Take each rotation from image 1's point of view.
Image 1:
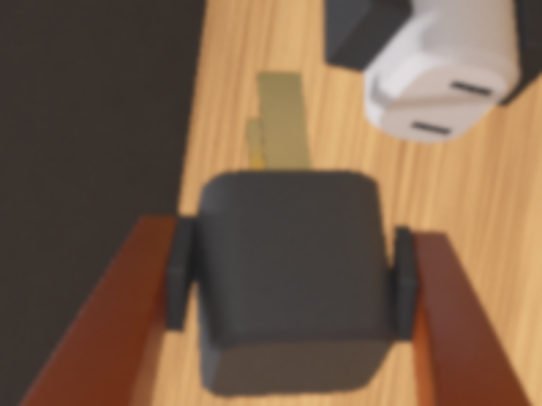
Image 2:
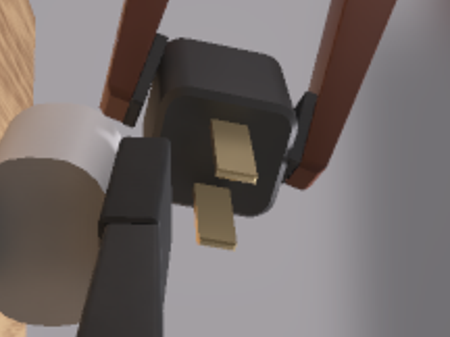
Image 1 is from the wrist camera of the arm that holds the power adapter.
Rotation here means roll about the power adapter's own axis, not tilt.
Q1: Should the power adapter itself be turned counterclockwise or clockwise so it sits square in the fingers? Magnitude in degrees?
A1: counterclockwise, 7°
